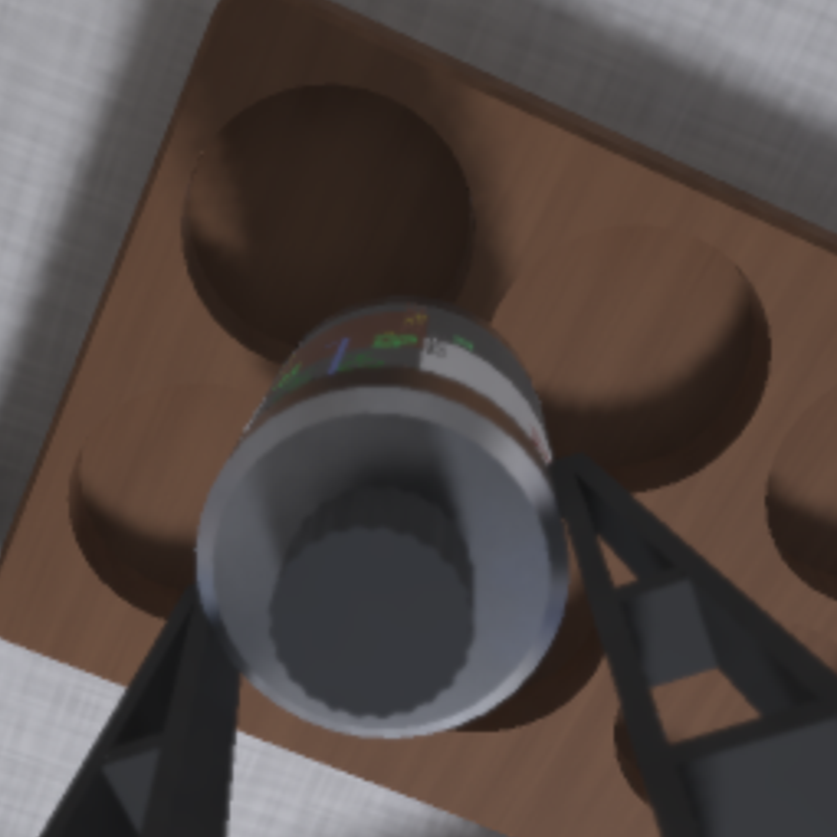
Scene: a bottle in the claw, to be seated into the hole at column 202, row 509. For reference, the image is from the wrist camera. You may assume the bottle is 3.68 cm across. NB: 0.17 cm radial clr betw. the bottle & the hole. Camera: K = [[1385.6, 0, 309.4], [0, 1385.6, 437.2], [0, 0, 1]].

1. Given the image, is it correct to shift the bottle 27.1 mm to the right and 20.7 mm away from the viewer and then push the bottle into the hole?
Not yet. That move goes the wrong way. Swing the bottle's rear end 5° to the right and 7° away from the viewer, pivoting on its leading end. Move the bottle 27.1 mm to the left and 20.7 mm away from the viewer. Then slide it straight in.
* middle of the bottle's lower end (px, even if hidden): (404, 427)
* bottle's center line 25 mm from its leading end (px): (395, 481)
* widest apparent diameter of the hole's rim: 270 px
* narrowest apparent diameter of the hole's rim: 240 px
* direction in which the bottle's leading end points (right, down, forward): [0.11, -0.26, 0.96]
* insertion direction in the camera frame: [0.04, -0.39, 0.92]
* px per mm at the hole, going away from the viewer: 6.1
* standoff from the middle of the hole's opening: 10.0 mm
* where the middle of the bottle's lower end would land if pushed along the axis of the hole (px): (402, 400)
